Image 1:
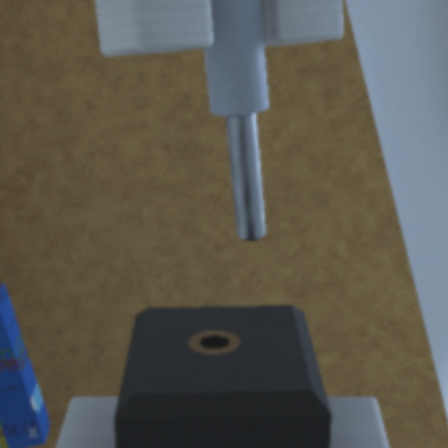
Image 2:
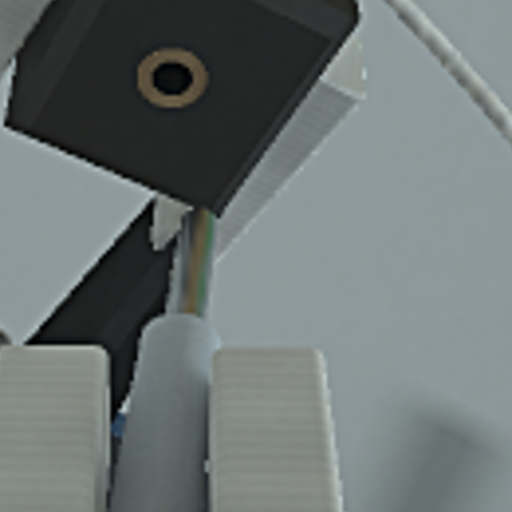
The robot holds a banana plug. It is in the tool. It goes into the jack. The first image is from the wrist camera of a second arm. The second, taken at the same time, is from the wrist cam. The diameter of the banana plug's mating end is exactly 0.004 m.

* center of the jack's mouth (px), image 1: (214, 342)
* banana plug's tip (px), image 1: (251, 237)
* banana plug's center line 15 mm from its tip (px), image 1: (241, 131)
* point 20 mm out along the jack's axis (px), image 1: (212, 216)
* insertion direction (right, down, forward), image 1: [0.00, 0.93, 0.37]
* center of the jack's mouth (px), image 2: (171, 78)
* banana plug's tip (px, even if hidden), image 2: (200, 220)
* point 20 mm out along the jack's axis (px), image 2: (168, 191)
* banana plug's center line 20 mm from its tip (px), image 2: (178, 358)
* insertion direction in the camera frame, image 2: [0.00, -0.58, 0.82]
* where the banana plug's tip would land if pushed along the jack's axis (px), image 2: (200, 118)
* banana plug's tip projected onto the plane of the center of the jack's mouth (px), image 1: (251, 351)
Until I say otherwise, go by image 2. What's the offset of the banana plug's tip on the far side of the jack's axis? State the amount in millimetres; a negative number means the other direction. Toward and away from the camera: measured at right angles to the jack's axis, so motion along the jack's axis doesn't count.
5.5
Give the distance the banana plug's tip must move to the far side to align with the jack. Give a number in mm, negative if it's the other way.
-5.5
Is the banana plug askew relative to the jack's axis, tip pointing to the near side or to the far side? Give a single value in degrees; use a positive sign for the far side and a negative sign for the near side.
0
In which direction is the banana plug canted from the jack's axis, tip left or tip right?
right
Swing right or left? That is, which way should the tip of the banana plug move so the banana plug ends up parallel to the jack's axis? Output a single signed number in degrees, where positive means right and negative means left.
-6
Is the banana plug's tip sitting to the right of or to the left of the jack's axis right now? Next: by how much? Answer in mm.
right, 3.3 mm
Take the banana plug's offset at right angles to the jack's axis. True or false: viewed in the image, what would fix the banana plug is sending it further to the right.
False
